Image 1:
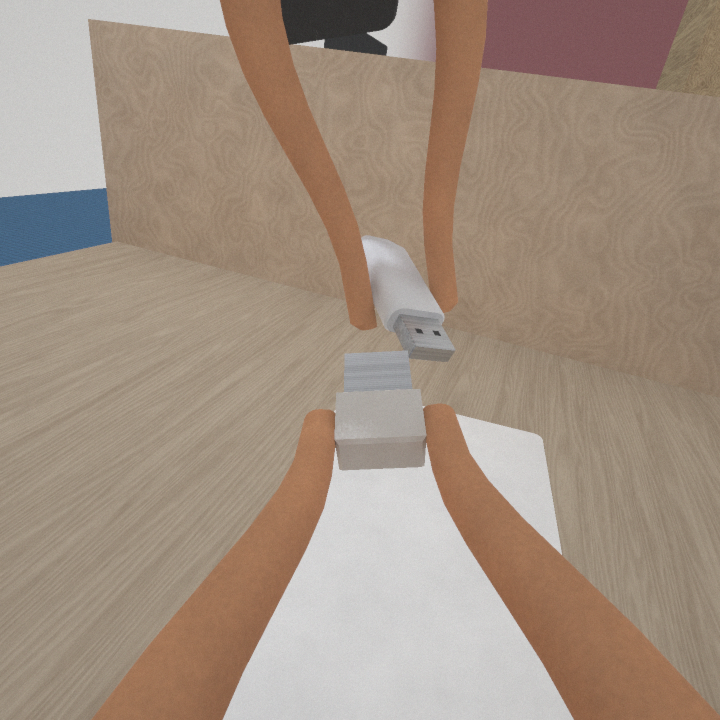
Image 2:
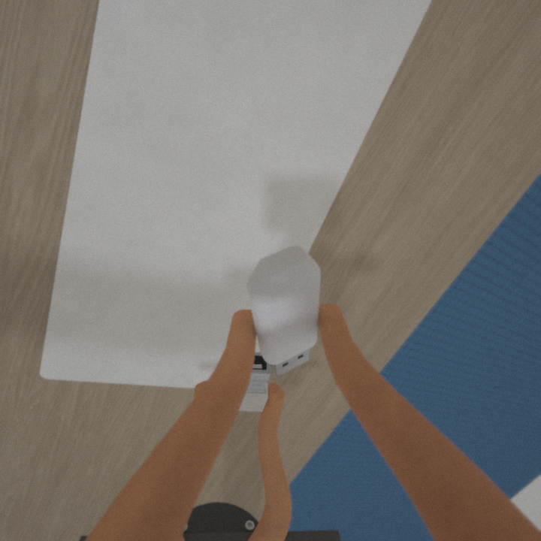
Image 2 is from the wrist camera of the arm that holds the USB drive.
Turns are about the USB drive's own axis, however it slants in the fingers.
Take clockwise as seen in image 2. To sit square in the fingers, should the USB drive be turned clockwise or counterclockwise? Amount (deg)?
25° clockwise
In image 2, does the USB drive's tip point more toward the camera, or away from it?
Away
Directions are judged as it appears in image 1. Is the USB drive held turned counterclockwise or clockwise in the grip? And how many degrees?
25° clockwise
